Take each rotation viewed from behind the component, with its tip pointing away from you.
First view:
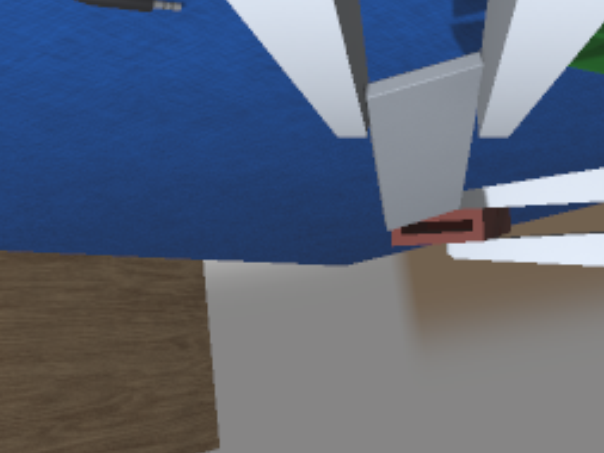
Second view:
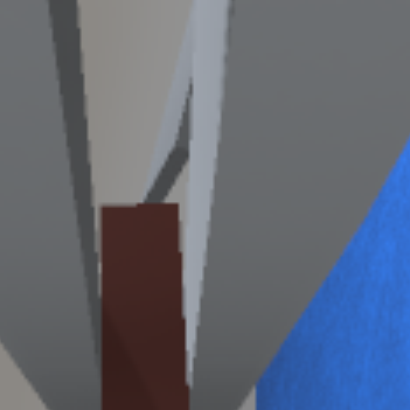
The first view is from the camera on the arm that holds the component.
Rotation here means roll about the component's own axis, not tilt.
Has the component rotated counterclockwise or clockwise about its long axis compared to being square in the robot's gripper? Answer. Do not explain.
Counterclockwise
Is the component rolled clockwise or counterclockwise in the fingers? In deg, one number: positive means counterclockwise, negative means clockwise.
18
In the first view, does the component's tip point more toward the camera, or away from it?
Away
